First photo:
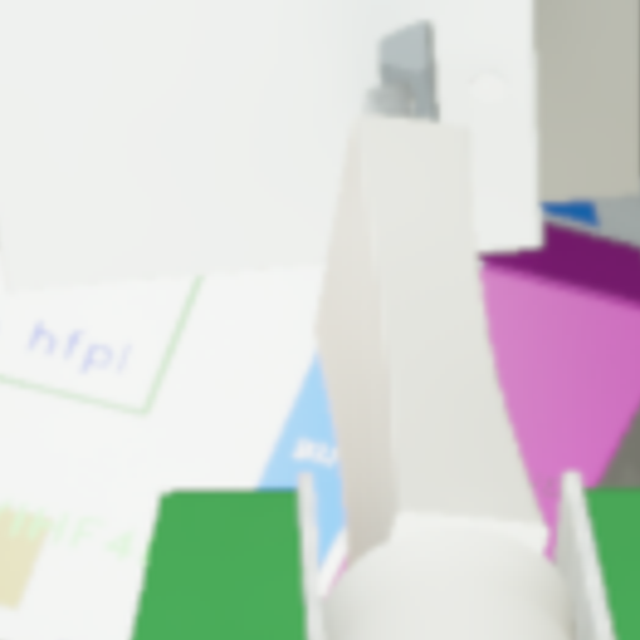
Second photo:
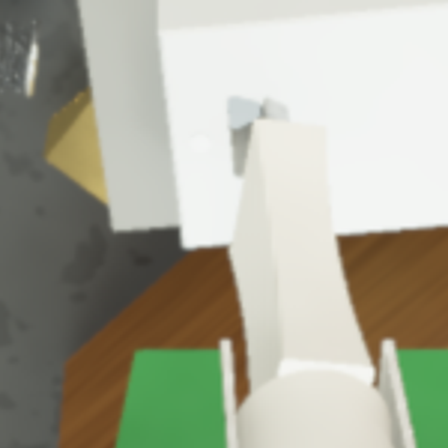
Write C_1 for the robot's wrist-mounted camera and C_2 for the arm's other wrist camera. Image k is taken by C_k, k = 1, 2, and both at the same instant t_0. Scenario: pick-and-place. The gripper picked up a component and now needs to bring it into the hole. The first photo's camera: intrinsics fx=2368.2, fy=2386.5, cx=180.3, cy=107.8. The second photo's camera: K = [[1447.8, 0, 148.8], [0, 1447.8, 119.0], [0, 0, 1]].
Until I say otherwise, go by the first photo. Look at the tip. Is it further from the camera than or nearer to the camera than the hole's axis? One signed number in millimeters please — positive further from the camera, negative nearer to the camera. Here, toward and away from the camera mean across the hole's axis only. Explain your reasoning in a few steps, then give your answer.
The first photo: tip at [377, 139], hole at [409, 91]
The second photo: tip at [269, 134], hole at [247, 137]
Let g be the gap along the axis, d the offset away from the first photo's camera, and s the offset to the right in the first photo
s ≈ -2.2 mm
In the first photo it looks 2.4 mm out along the axis: 0.55 g + 0.83 d + 0.01 s = 2.4
In the second photo it looks -0.1 mm out along the axis: 0.53 g - 0.85 d + 0.03 s = -0.1
Solving: g = 2.2 mm, d = 1.4 mm
Answer: 1.4

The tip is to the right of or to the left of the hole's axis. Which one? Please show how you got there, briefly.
Tip at [377, 139], hole at [409, 91]
Gap along the axis ≈ 2.3 mm
Pushed straight in, it lands at [374, 117]
Its miss has a component of 37.9 px to the left
Scale that way ≈ 17.02 px/mm
Offset = 37.9 / 17.02 = 2.2 mm
Answer: Left

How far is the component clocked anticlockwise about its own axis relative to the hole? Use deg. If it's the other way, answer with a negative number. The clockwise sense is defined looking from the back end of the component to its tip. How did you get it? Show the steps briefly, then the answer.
Across its tip, its midline runs from [355, 136] to [399, 141]
Matched to the hole, that would run from [355, 141] to [399, 137]
So it's rolled about 13° clockwise
Answer: -13

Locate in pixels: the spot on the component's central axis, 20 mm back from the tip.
[404, 353]

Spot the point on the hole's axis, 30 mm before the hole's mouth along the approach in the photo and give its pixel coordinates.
[460, 433]

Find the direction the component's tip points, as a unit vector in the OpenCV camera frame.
[0.00, -0.53, 0.85]

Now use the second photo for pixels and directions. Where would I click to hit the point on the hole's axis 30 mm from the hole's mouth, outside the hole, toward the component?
[268, 335]

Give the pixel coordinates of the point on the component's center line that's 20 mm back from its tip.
[286, 263]

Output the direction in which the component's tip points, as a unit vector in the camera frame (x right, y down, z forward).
[0.00, -0.53, 0.85]

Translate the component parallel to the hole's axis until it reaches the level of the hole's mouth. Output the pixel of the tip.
[268, 121]

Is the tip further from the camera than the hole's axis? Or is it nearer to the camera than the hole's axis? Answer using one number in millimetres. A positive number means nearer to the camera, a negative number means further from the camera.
1.5

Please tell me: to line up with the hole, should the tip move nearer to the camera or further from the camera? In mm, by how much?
1.5 mm further
